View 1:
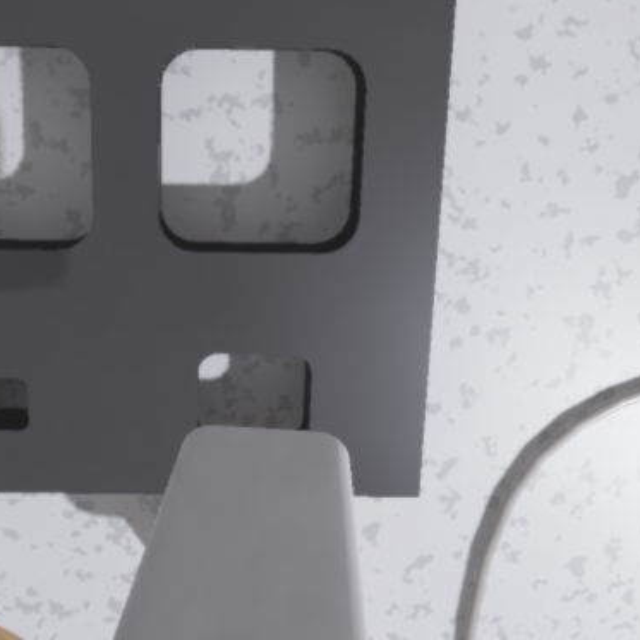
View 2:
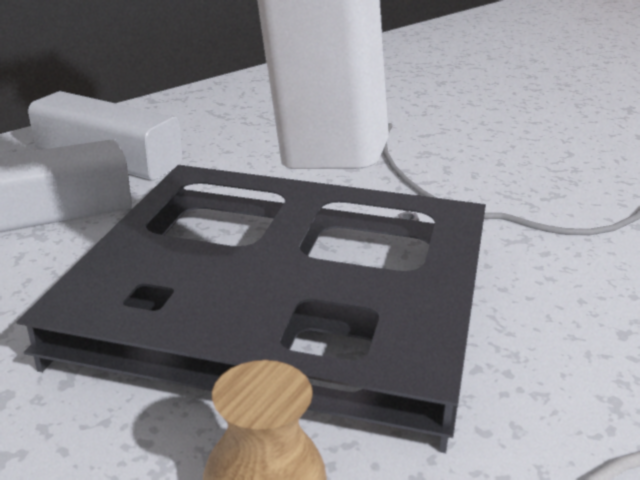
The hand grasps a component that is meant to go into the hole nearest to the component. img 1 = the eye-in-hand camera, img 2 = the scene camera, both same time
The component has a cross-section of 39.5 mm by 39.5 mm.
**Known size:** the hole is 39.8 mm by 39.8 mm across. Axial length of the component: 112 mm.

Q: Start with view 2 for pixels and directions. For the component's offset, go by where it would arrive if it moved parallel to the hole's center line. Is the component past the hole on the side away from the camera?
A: Yes
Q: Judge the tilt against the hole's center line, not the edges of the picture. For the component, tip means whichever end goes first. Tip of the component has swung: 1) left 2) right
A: 2
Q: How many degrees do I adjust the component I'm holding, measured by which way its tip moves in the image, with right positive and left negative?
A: -7.2°
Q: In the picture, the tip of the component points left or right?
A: right
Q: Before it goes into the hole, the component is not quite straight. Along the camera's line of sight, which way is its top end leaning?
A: Away from the camera
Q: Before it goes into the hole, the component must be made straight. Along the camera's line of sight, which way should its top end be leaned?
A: Toward the camera
